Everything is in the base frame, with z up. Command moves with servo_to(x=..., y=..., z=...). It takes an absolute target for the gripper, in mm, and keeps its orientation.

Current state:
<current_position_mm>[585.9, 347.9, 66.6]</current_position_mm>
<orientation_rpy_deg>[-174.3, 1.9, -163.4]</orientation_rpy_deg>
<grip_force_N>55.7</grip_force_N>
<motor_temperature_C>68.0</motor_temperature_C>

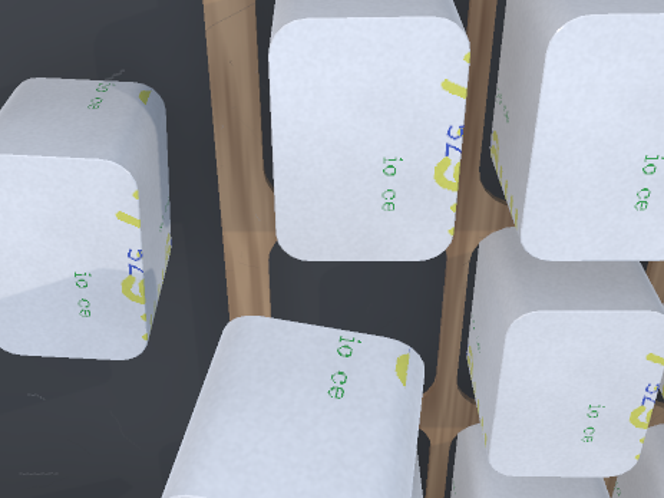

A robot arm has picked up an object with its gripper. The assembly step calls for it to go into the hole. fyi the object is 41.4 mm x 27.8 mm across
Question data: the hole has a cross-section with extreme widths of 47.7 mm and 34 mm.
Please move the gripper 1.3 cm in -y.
servo_to(x=585.9, y=334.9, z=66.6)

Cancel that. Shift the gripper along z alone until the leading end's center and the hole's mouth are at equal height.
servo_to(x=585.9, y=347.9, z=26.2)
